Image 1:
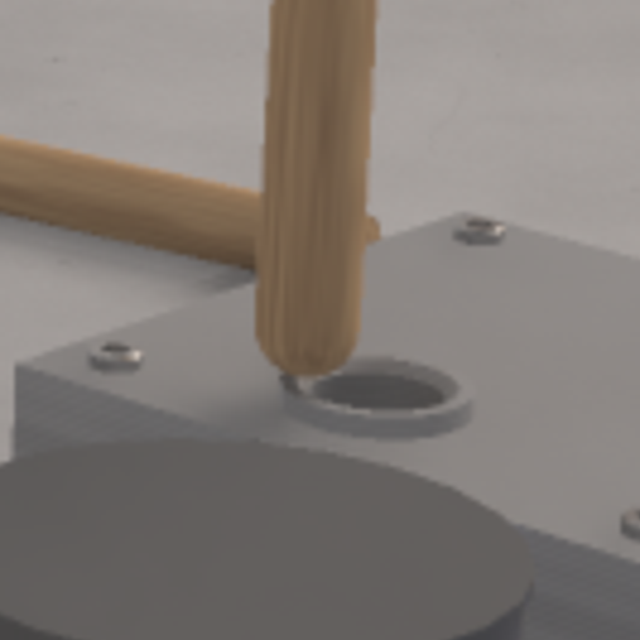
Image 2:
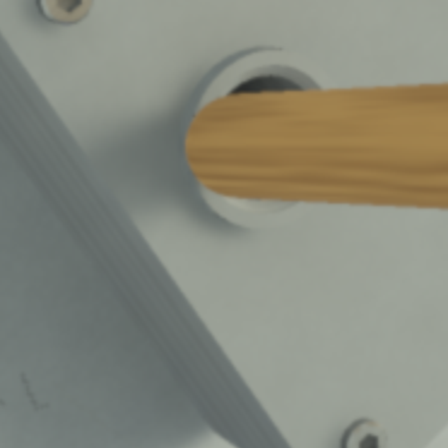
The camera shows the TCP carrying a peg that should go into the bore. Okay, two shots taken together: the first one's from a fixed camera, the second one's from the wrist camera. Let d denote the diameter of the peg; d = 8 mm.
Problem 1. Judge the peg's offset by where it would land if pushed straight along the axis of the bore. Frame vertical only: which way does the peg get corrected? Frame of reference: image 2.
Toward the top
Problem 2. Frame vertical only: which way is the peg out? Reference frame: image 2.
Toward the bottom
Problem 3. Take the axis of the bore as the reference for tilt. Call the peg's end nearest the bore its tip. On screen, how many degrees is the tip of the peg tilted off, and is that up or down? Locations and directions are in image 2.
10°, down
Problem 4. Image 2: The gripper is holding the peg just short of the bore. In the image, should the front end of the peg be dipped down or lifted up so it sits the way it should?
up
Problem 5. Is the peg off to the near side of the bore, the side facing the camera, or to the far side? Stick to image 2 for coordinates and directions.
near
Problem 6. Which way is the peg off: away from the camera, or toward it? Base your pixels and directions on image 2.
toward
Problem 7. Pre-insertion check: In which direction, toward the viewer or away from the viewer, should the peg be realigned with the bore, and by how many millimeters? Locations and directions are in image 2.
Away from the viewer, 5.4 mm
